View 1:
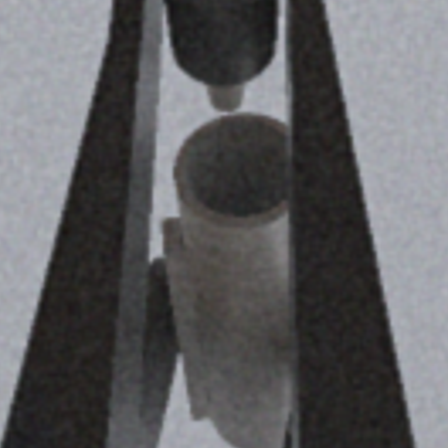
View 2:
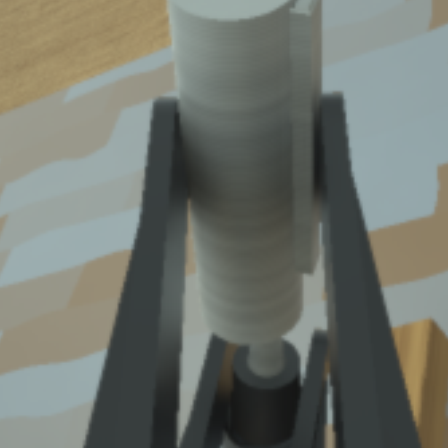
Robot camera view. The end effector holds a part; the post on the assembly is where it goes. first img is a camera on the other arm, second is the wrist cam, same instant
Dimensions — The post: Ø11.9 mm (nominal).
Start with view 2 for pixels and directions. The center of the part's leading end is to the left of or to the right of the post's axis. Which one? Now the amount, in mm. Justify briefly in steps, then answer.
Leading end at [251, 305], post at [266, 322]
Gap along the axis ≈ 7.6 mm
Pushed straight on, it lands at [251, 339]
Its miss has a component of 15.0 px to the left
Scale that way ≈ 6.67 px/mm
Offset = 15.0 / 6.67 = 2.2 mm
=> left, 2.2 mm
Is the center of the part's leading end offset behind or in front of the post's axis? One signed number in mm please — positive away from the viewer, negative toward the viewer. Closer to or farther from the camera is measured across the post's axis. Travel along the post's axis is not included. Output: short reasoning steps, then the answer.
View 2: leading end at [251, 305], post at [266, 322]
View 1: leading end at [242, 167], post at [226, 98]
Let g be the gap along the axis, d the offset away from view 2's camera, and s the offset to the right in view 2
s ≈ -2.2 mm
In view 2 it looks 2.4 mm out along the axis: 0.65 g + 0.76 d + 0.01 s = 2.4
In view 1 it looks 7.4 mm out along the axis: 0.58 g - 0.79 d - 0.19 s = 7.4
Solving: g = 7.6 mm, d = -3.3 mm
=> -3.3
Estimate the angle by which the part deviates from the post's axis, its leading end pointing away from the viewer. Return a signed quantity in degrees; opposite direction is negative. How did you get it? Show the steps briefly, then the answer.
If it were straight, the part would be seen about 41° from end-on
It's seen about 40° from end-on
Its rear end leans 41 - 40 = 1° toward the viewer, so its leading end points away from the viewer
=> 1
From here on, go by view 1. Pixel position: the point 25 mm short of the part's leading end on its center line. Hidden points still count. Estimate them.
[253, 285]
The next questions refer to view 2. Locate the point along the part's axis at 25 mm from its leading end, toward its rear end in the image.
[244, 181]
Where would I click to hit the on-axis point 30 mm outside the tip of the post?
[268, 176]
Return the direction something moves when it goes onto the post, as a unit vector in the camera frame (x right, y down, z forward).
[0.00, 0.72, 0.69]
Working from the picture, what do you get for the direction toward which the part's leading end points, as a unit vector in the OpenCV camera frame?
[0.03, 0.71, 0.70]
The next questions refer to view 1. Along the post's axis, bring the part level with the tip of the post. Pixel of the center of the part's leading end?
[241, 127]
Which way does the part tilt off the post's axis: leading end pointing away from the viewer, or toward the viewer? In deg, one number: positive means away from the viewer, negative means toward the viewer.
1
